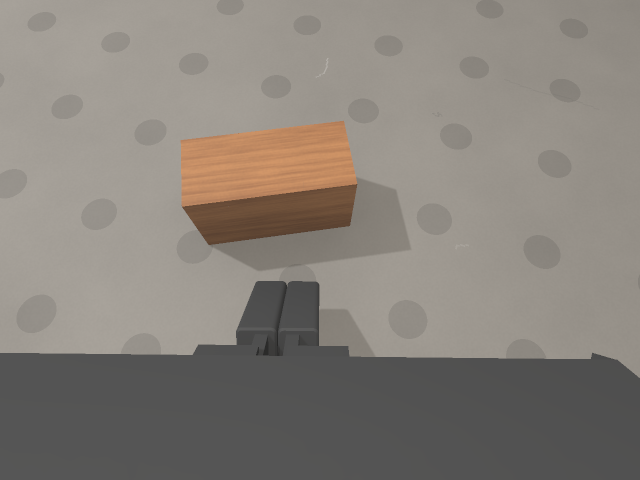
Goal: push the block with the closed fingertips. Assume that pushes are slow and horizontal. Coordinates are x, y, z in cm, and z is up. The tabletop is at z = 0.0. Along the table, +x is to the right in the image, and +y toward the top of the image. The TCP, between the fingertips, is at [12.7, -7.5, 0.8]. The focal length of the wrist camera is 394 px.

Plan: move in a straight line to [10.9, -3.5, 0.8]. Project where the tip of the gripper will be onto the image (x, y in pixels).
[238, 195]

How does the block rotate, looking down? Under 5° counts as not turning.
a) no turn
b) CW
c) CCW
b

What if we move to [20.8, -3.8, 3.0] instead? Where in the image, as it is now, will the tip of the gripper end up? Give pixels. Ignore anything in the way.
[559, 169]

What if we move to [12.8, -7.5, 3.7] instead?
[280, 283]

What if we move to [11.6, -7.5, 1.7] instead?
[245, 302]
